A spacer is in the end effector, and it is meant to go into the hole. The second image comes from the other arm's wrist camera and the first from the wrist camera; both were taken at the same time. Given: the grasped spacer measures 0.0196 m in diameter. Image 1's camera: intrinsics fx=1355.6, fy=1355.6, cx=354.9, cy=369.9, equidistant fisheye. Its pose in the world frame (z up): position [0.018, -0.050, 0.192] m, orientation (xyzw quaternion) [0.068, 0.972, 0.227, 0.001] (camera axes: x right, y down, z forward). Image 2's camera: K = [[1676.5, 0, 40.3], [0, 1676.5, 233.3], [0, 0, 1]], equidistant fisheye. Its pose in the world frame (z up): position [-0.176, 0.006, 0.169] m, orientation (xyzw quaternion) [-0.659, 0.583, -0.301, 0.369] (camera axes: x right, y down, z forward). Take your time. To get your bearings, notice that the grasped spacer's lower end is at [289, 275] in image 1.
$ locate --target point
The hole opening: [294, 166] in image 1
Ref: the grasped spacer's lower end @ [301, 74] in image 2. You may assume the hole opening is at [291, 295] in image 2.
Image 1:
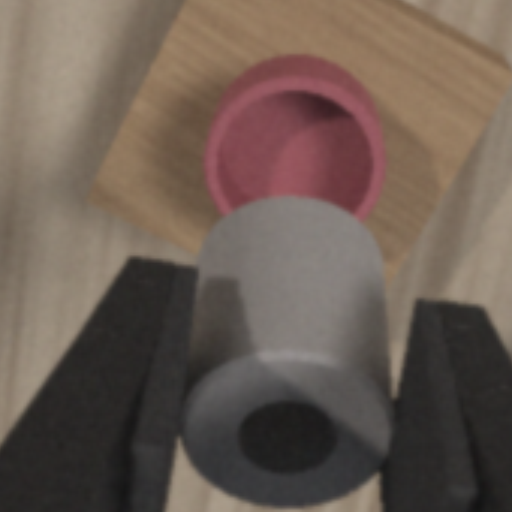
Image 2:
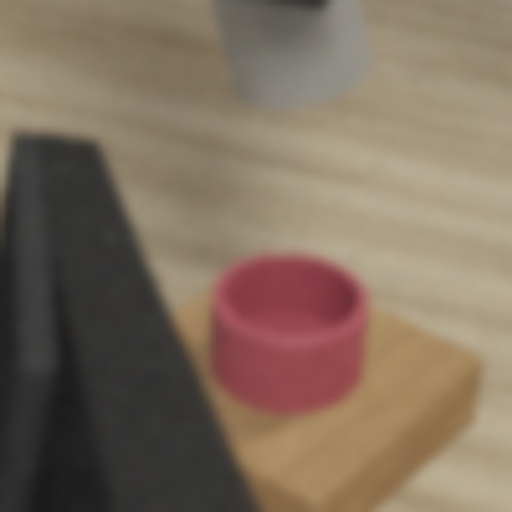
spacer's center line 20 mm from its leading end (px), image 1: [287, 404]
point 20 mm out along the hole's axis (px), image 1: [292, 218]
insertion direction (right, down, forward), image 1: [-0.03, -0.44, 0.90]
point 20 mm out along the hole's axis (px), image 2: [298, 179]
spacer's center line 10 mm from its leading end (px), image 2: [286, 8]
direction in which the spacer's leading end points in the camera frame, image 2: [0.27, 0.84, 0.47]
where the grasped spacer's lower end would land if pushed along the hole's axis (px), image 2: [289, 294]
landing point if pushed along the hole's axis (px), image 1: [294, 167]
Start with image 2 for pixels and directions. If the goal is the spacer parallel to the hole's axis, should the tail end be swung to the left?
no
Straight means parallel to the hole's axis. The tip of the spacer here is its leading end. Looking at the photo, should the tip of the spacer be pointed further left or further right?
It should be pointed further left.
